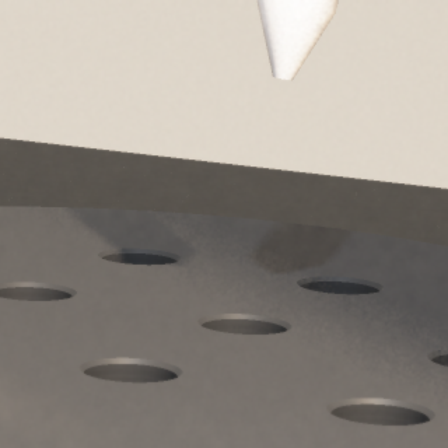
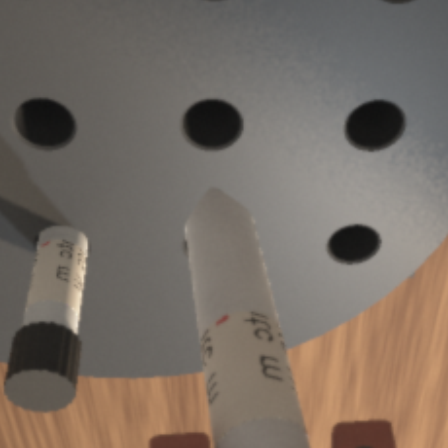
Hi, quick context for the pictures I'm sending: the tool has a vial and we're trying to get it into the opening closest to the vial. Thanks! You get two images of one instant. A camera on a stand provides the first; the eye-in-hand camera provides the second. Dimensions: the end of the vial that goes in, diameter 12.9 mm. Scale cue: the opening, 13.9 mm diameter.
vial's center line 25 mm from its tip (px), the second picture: (228, 272)
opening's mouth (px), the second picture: (211, 125)
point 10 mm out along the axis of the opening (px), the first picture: (248, 262)
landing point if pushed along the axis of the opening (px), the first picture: (268, 312)
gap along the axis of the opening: 38 mm
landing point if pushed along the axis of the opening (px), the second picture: (209, 87)
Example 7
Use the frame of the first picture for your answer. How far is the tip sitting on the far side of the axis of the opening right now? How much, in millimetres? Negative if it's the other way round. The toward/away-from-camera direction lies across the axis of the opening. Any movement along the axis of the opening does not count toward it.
10
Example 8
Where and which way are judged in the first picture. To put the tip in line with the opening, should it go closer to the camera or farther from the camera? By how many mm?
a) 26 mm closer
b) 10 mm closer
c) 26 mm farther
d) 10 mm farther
b
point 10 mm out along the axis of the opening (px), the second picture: (212, 150)
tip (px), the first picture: (282, 78)
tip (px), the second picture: (213, 194)
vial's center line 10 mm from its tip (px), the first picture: (294, 15)
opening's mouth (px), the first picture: (244, 324)
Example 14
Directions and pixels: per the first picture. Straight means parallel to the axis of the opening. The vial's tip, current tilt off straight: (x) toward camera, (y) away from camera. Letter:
x
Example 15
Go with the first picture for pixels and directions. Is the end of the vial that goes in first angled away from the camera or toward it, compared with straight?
toward
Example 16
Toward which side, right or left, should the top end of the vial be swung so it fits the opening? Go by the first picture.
left
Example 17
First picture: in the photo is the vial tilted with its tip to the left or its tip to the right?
left
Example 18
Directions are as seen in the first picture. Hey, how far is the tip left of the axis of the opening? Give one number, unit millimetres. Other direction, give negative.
-4
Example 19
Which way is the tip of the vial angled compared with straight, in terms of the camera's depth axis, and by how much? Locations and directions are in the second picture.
Away from the camera, 6.7°
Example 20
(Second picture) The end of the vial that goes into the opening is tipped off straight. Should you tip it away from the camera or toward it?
toward
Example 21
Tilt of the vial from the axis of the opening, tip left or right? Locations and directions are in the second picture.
left
